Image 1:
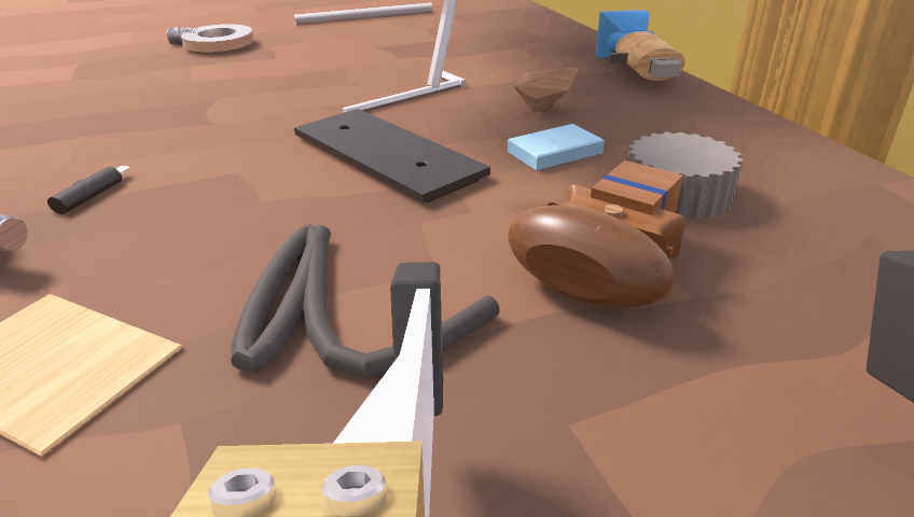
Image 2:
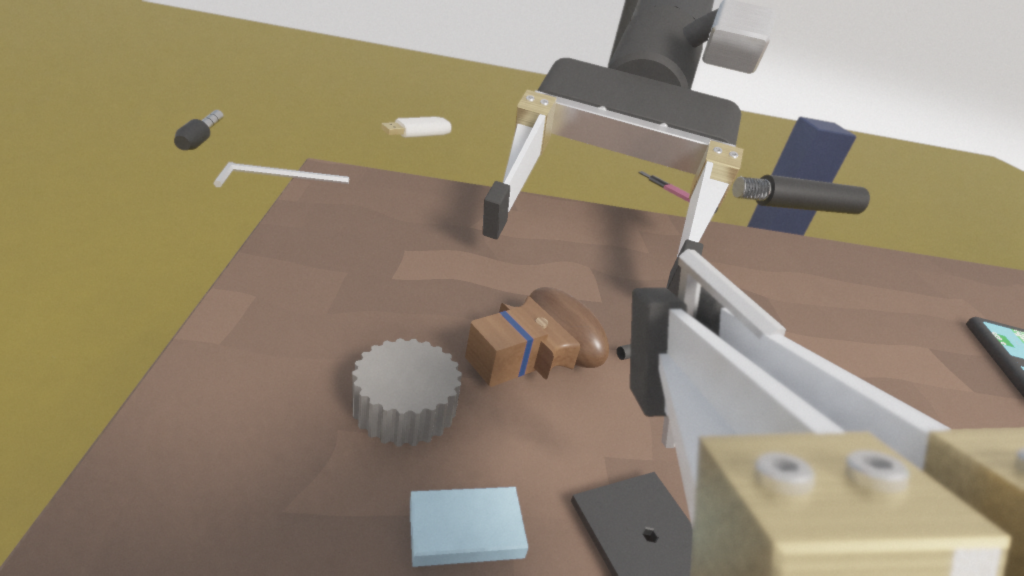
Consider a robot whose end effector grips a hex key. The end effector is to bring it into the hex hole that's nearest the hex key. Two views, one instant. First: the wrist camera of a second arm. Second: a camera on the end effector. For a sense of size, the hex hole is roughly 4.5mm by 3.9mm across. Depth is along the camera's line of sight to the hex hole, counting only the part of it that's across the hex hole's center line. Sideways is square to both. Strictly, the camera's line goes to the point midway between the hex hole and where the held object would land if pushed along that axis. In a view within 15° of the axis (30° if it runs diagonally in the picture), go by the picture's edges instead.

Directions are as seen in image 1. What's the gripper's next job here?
Tilt the hex key's top 14° left and 13° closer to the camera, pivoting on its leading end. Shift the hex key 5 mm left and 7 mm farther from the camera. Then push it straight in.
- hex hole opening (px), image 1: (421, 163)
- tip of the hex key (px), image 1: (433, 86)
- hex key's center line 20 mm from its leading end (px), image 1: (446, 22)
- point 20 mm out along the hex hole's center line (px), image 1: (419, 109)
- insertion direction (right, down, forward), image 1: [0.01, 0.84, 0.54]
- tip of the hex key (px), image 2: (669, 442)
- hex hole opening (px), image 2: (650, 534)
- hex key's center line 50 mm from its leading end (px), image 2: (686, 314)
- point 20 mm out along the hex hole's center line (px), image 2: (673, 492)
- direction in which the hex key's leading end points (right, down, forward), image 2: [0.12, 0.73, 0.67]
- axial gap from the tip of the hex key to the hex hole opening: 30 mm
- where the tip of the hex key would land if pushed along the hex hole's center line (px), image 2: (635, 508)
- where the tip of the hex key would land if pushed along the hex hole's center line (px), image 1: (435, 171)

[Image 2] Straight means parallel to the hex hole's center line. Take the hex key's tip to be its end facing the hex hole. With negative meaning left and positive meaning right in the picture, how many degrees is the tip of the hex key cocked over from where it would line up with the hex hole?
9°

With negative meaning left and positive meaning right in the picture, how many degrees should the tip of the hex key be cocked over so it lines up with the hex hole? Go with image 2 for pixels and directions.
-9°
